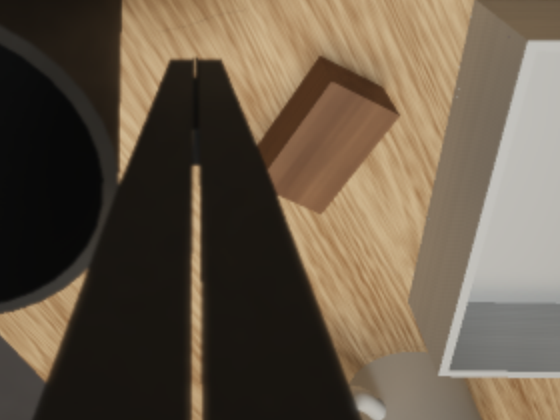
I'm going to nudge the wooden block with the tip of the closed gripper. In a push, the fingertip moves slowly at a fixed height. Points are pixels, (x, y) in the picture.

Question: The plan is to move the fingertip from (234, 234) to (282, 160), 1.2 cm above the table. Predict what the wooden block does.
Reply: It slides, and turns clockwise by about 5° (seen from above).

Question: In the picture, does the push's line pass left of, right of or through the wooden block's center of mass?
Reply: Left of it

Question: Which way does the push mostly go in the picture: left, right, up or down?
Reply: up
